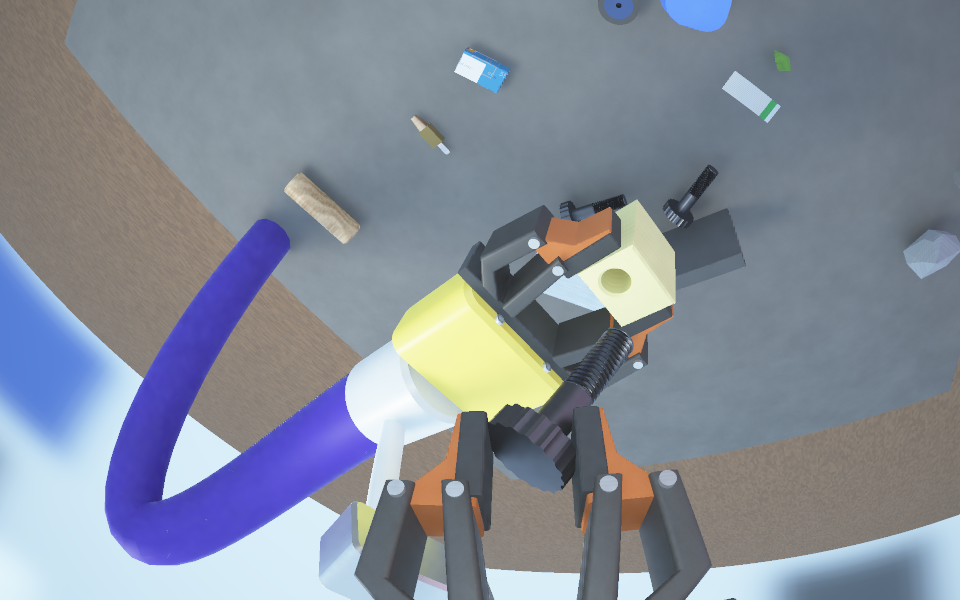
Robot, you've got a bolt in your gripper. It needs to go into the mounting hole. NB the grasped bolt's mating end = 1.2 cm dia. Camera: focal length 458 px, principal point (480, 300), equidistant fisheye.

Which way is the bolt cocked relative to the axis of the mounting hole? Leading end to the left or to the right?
Right

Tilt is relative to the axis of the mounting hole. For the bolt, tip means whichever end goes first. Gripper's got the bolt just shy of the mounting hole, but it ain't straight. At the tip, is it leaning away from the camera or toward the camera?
Toward

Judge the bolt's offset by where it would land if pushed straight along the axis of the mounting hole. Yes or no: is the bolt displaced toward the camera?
No

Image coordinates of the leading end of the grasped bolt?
(619, 340)

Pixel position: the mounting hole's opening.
(615, 282)

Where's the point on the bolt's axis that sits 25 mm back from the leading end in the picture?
(582, 387)

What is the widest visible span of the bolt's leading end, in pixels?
32

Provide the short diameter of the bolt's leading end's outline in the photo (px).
21

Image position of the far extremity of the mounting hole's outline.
(614, 295)

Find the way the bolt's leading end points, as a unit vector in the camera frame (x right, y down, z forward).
[0.65, -0.55, 0.53]

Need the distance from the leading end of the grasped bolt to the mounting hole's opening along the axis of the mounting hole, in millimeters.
30.4

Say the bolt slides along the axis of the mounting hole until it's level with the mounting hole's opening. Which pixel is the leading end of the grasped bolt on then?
(626, 287)
